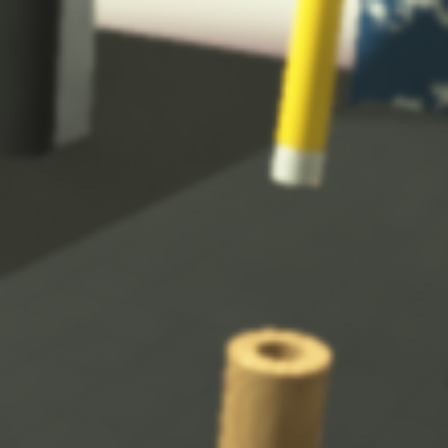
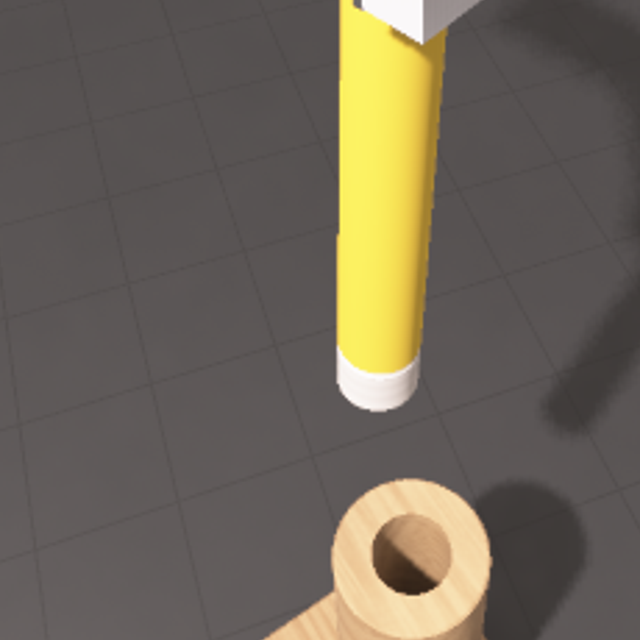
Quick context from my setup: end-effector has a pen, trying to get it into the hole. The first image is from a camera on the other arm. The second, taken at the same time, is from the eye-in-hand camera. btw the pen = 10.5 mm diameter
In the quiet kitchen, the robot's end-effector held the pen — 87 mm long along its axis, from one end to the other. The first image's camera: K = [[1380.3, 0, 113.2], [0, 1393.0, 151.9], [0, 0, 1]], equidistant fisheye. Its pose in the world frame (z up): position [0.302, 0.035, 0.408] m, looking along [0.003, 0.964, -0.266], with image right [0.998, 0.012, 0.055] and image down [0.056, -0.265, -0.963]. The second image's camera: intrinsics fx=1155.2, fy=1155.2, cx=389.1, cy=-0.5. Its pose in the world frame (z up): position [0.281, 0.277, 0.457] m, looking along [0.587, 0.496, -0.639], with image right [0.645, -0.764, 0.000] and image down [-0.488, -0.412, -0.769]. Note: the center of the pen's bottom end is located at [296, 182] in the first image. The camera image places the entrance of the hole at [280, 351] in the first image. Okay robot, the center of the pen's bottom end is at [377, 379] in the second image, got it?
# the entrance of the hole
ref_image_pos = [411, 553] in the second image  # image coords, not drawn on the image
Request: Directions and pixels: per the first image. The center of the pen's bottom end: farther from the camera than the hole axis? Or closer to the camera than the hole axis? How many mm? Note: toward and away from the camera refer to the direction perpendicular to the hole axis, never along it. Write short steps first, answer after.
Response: The first image: leading end at [296, 182], hole at [280, 351]
The second image: leading end at [377, 379], hole at [411, 553]
Let g be the gap along the axis, d the offset away from the first image's camera, and s the offset to the right in the first image
s ≈ -0.2 mm
In the first image it looks 37.9 mm out along the axis: 0.92 g + 0.39 d = 37.9
In the second image it looks -5.0 mm across the axis (right is positive): -0.69 d + 0.72 s = -5.0
Solving: g = 38.2 mm, d = 7.0 mm
So: Farther, 7.0 mm
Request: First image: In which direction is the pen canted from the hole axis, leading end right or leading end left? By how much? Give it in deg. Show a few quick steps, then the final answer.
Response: Leading end at [296, 182]
30 mm back along its center line: [314, 51]
If it were straight, that would be at [307, 50]
The difference has a component of 6.6 px right
At about 4.51 px/mm, that's 6.6 / 4.51 = 1.5 mm
Its back end leans asin(1.5 / 30) = 3° that way, so its leading end points left
So: Left, 3°
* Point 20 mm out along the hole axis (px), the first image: [288, 268]
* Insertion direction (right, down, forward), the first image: [-0.06, 0.96, 0.27]
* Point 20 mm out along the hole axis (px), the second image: [413, 486]
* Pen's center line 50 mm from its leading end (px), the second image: [390, 95]
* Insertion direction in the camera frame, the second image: [0.00, 0.77, 0.64]
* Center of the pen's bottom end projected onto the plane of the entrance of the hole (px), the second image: [379, 519]
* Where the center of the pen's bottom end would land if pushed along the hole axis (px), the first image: [280, 339]
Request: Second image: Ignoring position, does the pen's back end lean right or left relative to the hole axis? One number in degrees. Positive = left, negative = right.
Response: -2
